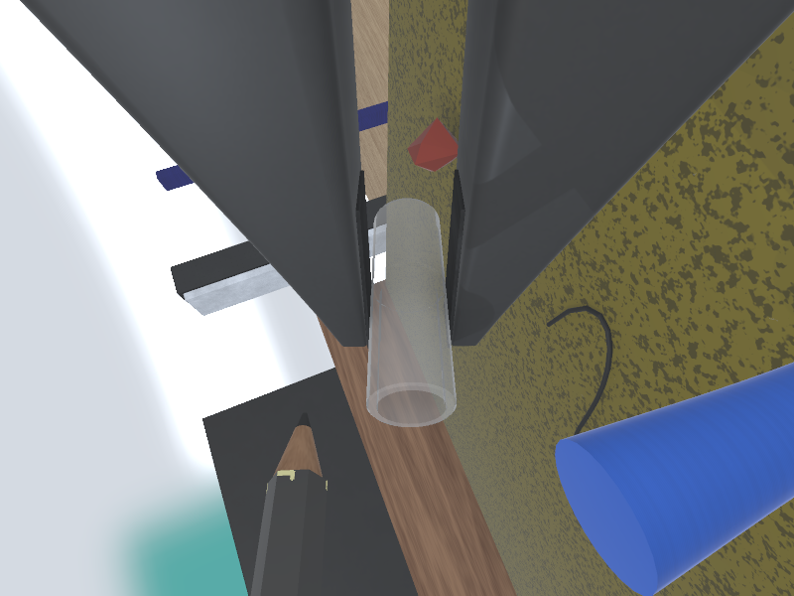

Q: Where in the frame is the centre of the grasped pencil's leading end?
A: (304,414)

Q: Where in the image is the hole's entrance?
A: (411,408)

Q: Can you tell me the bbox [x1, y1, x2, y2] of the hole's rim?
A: [376, 390, 446, 423]

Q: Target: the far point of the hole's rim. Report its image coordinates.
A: (408,423)

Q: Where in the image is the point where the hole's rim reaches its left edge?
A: (376,406)

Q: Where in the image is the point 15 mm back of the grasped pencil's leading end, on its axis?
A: (293,517)

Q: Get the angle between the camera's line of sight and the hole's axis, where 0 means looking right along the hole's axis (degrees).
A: 62

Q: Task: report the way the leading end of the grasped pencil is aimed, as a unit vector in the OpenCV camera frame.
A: [-0.04, -0.70, 0.71]

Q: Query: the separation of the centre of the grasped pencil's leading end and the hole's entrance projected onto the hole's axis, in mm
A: 2.9

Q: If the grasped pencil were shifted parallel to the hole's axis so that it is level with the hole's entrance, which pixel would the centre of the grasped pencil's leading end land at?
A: (307,396)

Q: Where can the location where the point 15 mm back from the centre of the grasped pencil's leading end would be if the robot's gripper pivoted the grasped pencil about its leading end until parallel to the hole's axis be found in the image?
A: (290,521)

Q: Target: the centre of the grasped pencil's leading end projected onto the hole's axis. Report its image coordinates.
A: (411,424)

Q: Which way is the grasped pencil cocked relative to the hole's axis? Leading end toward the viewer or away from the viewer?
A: away

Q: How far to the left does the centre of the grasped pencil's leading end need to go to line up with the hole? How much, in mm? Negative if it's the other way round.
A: -16.2

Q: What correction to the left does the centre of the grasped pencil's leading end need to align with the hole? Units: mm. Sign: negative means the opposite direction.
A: -16.2

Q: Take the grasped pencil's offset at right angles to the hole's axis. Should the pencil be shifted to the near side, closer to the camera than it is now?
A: No

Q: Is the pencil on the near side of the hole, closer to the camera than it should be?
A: Yes

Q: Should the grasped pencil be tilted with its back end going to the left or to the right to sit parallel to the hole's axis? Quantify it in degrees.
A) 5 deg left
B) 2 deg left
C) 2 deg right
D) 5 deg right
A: B

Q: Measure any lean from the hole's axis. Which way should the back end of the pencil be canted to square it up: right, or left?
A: It should be canted left.
